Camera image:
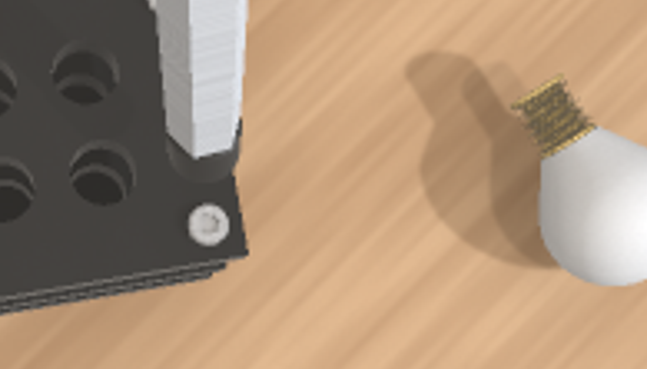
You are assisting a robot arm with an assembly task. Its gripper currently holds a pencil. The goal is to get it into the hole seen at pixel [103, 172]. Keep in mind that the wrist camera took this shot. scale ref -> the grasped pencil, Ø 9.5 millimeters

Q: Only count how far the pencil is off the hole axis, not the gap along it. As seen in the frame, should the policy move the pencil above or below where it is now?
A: Above

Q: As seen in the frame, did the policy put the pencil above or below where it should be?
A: Below

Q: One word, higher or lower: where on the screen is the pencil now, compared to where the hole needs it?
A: lower

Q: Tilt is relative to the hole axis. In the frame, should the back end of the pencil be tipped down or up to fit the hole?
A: down

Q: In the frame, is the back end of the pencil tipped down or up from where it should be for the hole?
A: up

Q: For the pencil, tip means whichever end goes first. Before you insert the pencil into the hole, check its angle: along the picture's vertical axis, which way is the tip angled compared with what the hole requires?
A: Down

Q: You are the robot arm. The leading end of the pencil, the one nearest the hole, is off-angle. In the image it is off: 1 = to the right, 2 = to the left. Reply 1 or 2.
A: 1

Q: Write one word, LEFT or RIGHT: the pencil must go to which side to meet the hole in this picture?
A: LEFT
